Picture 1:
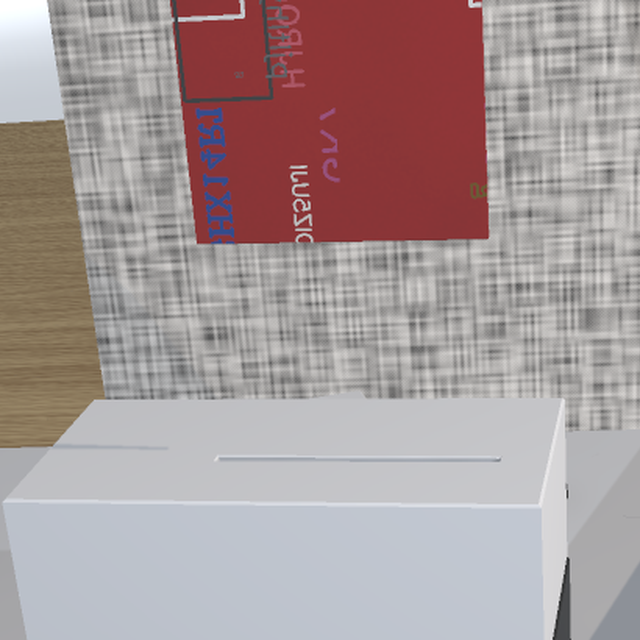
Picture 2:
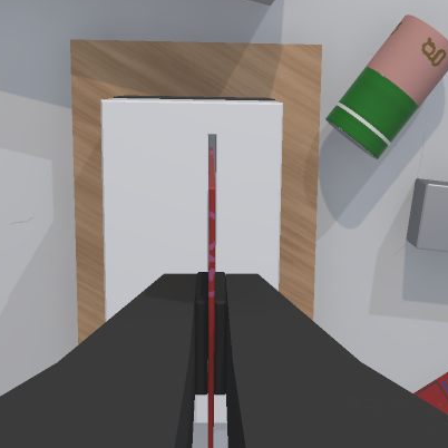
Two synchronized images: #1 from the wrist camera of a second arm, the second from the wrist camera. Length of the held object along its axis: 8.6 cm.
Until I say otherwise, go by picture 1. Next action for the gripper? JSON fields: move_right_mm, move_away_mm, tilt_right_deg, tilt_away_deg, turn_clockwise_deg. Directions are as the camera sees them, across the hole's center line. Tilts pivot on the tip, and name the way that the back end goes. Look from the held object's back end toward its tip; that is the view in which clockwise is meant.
{"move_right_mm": -0.3, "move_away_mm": -0.2, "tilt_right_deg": 0, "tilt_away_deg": 0, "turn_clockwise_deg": 0}
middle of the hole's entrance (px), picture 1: (355, 458)
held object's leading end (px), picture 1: (340, 241)
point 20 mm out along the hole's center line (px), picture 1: (347, 359)
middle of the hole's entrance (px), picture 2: (211, 226)
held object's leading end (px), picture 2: (210, 253)
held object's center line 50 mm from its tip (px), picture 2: (210, 304)
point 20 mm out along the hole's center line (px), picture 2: (211, 238)
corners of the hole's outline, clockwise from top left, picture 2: (208, 135), (216, 135), (214, 313), (207, 313)
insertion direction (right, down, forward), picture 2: [-0.05, -0.20, 0.98]
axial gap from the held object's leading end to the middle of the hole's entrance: 42.4 mm
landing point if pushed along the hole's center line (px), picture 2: (210, 225)
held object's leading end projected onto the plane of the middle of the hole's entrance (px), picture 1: (356, 458)

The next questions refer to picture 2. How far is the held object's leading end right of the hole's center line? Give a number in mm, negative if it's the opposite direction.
-0.3
